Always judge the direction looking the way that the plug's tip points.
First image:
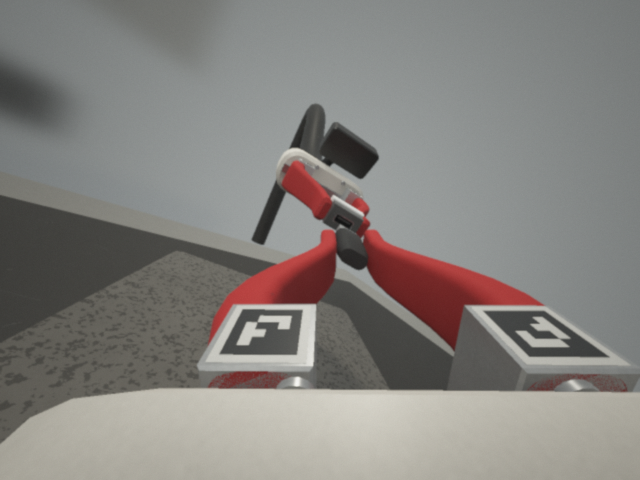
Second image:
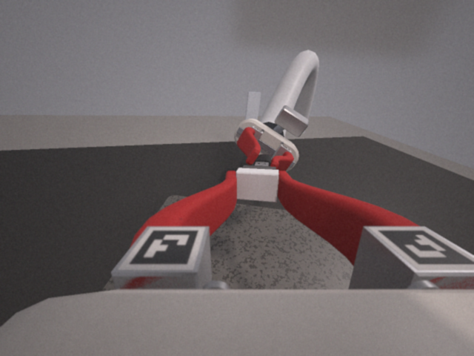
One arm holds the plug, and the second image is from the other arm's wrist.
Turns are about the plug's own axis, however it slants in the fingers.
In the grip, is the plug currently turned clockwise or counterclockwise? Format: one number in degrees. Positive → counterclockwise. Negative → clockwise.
-31.2
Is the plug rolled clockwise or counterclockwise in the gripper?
clockwise
